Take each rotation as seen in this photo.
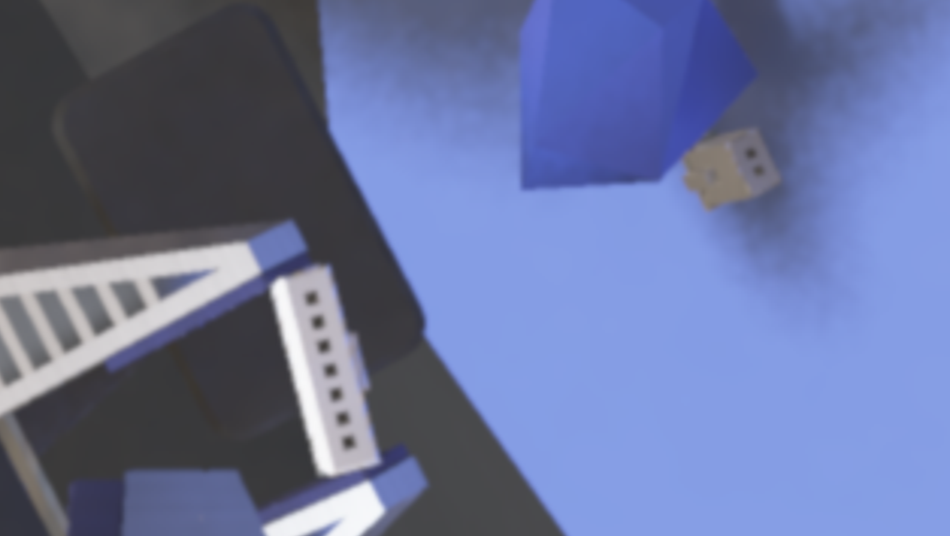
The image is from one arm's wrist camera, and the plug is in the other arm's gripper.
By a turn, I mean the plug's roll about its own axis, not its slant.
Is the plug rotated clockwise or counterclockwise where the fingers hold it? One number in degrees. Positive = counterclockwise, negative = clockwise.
-13
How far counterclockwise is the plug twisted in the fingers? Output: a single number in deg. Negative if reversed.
-13
